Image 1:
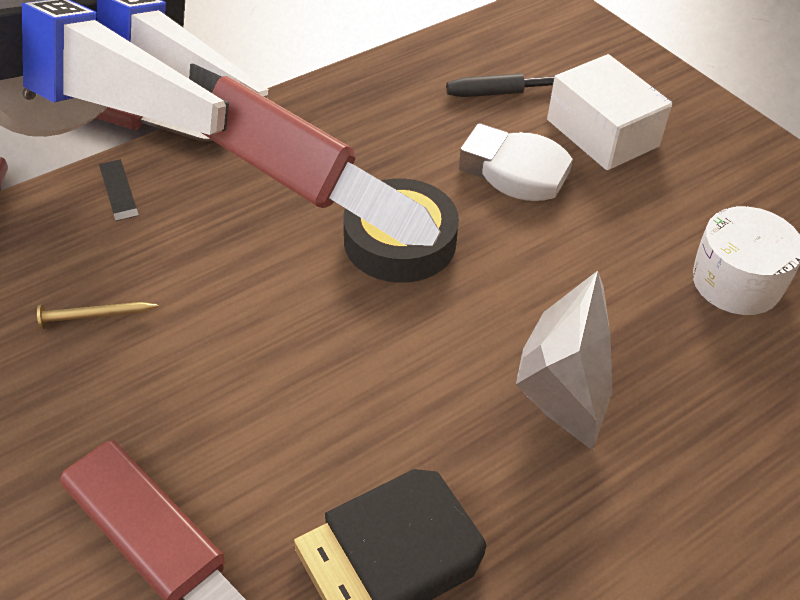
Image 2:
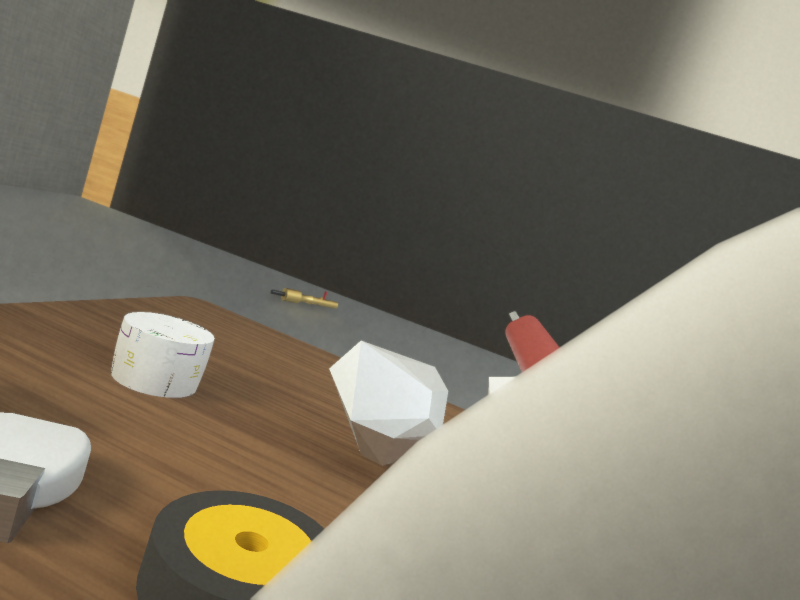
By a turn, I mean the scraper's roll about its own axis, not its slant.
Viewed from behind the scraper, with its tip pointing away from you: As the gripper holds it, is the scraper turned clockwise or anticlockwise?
anticlockwise
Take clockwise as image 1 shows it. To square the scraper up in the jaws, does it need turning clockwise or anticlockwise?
anticlockwise
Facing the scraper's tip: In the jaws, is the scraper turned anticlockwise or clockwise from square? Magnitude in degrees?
25° clockwise
